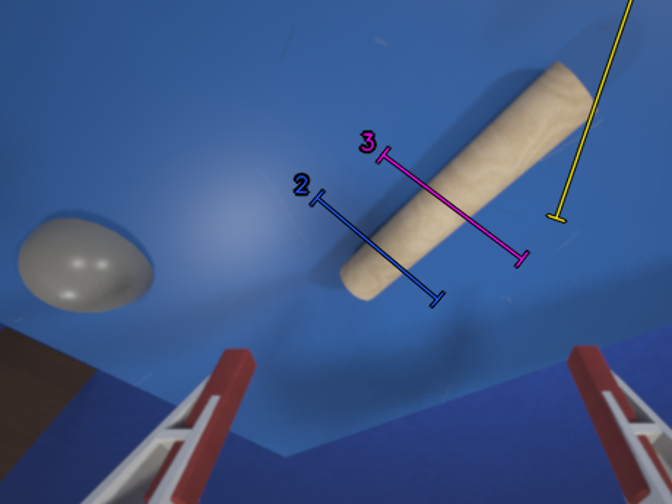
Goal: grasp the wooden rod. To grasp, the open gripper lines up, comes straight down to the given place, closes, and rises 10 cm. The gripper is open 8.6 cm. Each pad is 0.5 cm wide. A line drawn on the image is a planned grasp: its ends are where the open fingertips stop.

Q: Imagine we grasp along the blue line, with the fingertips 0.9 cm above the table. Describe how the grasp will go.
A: It's held firmly, and lifts cleanly.
